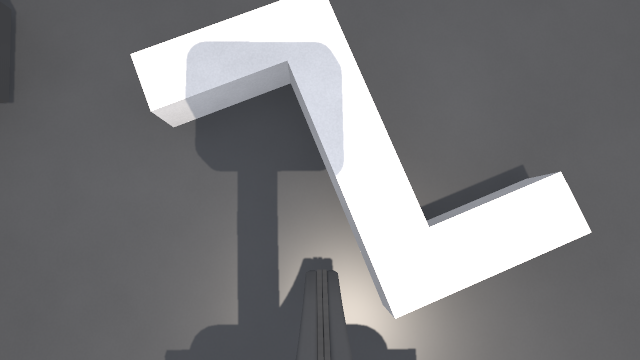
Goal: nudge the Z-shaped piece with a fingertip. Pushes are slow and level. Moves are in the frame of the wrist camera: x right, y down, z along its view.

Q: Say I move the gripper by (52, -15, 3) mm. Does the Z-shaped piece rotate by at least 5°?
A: Yes
